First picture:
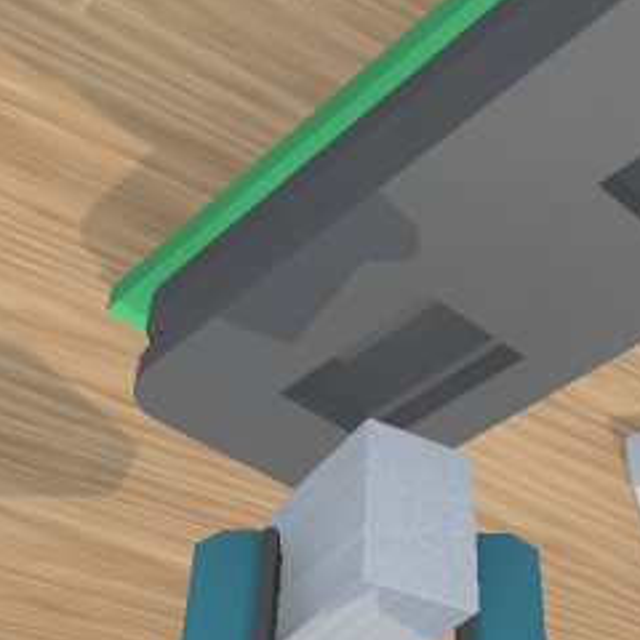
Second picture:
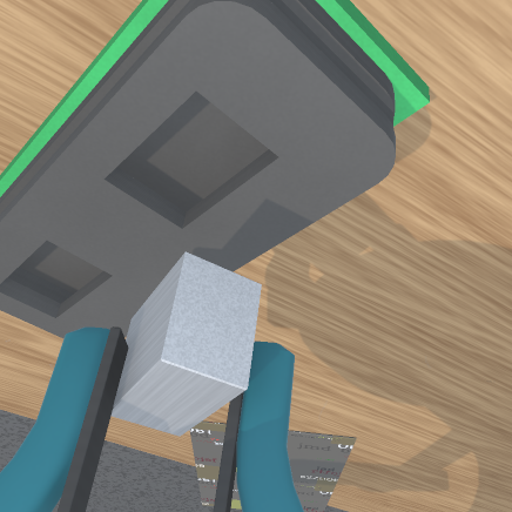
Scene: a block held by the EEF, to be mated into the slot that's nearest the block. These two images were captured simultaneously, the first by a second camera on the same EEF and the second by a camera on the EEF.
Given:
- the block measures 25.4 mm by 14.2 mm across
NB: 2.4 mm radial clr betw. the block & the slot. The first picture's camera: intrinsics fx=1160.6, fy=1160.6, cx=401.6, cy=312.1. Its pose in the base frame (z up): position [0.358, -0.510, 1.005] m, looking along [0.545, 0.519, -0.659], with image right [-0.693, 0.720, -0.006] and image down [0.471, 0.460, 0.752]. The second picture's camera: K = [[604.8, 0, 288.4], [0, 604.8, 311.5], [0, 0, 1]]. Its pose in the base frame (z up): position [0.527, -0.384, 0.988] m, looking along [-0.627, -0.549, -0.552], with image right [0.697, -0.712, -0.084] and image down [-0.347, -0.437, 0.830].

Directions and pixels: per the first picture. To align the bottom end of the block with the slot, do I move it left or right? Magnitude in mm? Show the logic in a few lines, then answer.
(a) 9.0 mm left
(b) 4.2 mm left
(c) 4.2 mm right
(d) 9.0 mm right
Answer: Leading end at (365, 486), slot at (399, 376)
Gap along the axis ≈ 24.2 mm
Pushed straight in, it lands at (370, 334)
Its miss has a component of 30.2 px left
Scale that way ≈ 7.25 px/mm
Offset = 30.2 / 7.25 = 4.2 mm
So: c

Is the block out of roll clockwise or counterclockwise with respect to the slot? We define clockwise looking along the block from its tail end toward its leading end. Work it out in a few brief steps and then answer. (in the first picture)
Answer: Across its leading end, its midline runs from (313, 469) to (414, 503)
Matched to the slot, that would run from (321, 464) to (407, 508)
So it's rolled about 12° counterclockwise
So: Counterclockwise

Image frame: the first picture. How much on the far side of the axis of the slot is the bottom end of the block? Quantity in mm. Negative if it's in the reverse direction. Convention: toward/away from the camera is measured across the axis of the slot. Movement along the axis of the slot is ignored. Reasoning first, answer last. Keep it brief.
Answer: The first picture: leading end at (365, 486), slot at (399, 376)
The second picture: leading end at (193, 301), slot at (188, 168)
Let g be the gap along the axis, d the offset away from the first picture's camera, and s the offset to the right in the first picture
s ≈ -4.2 mm
In the first picture it looks 13.5 mm out along the axis: 0.79 g + 0.62 d + 0.01 s = 13.5
In the second picture it looks 22.4 mm out along the axis: 0.71 g - 0.68 d + 0.2 s = 22.4
Solving: g = 24.2 mm, d = -8.9 mm
So: -8.9

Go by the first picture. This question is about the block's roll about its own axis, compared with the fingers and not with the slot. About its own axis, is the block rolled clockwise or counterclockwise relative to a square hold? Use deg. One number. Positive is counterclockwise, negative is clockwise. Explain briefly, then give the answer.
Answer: Across its leading end, its midline runs from (313, 469) to (414, 503)
Square in the fingers, that would run from (306, 486) to (423, 487)
So it's rolled about 31° clockwise
So: -31
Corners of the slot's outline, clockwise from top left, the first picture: (278, 393), (427, 292), (525, 357), (376, 447)
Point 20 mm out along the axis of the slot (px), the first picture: (398, 497)
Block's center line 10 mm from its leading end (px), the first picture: (363, 560)
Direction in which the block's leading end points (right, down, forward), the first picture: [0.01, -0.75, 0.66]
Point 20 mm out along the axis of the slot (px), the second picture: (167, 250)
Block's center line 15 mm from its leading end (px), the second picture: (177, 375)
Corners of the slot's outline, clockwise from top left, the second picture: (104, 179), (196, 90), (279, 157), (182, 228)
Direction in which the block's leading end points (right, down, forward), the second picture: [0.08, -0.83, 0.55]
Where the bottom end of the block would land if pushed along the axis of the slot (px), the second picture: (213, 203)

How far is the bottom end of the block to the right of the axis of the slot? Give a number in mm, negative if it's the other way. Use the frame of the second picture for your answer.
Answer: 6.2
